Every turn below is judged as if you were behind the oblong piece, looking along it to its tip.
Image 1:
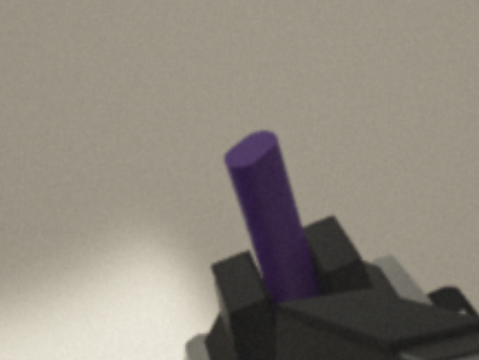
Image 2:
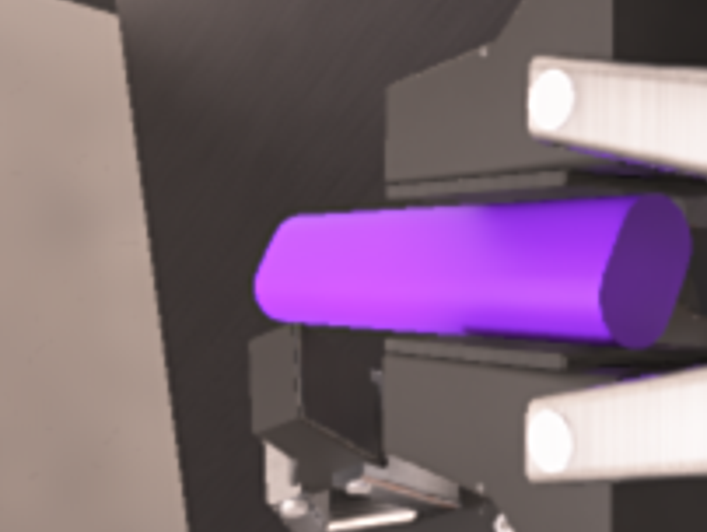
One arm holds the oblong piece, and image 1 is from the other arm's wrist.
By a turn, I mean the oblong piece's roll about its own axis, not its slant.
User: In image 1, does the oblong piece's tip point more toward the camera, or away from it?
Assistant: toward
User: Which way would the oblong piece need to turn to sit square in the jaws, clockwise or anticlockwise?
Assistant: anticlockwise
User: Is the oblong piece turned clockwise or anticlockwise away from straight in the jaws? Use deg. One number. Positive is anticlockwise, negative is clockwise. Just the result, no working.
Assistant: -27
